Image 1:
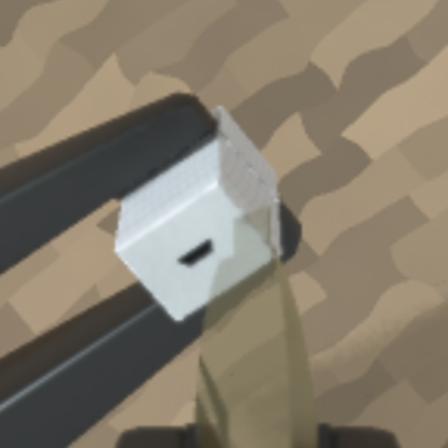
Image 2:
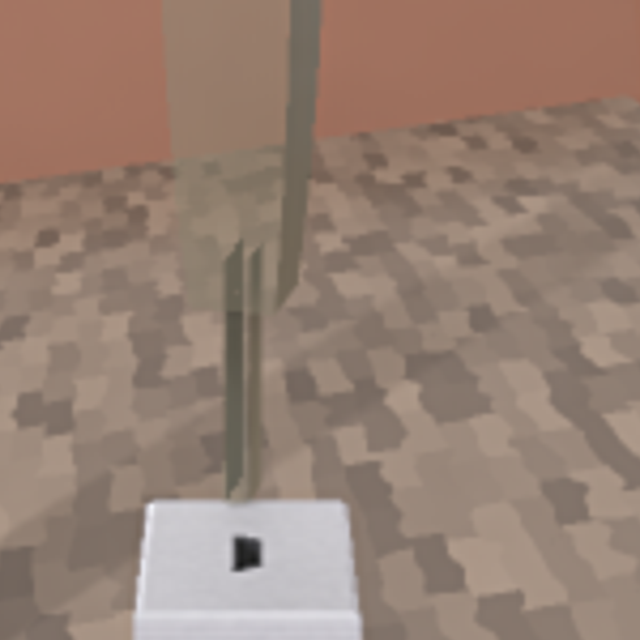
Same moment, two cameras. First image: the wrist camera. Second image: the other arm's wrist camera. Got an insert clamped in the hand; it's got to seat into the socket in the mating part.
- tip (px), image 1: [253, 216]
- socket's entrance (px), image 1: [197, 254]
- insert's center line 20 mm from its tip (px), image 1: [255, 303]
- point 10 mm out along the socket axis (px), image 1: [195, 297]
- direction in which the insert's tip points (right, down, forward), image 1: [0.01, -0.40, 0.92]
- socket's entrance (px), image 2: [247, 552]
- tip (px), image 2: [244, 493]
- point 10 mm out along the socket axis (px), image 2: [247, 393]
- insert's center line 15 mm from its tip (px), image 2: [244, 264]
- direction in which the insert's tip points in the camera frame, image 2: [0.00, 0.96, 0.29]
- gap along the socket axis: 0.2 mm
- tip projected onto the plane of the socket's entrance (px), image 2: [244, 495]
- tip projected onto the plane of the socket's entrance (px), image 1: [253, 215]

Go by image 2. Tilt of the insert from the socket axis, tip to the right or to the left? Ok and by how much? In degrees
0°

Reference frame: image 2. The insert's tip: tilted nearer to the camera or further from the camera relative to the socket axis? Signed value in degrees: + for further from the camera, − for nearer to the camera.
0

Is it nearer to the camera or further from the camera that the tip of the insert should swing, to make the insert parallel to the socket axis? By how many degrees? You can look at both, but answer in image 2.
0°

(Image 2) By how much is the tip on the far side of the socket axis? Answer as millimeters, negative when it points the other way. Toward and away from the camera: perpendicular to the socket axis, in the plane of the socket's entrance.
8.4

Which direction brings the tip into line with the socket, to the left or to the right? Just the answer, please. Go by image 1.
left
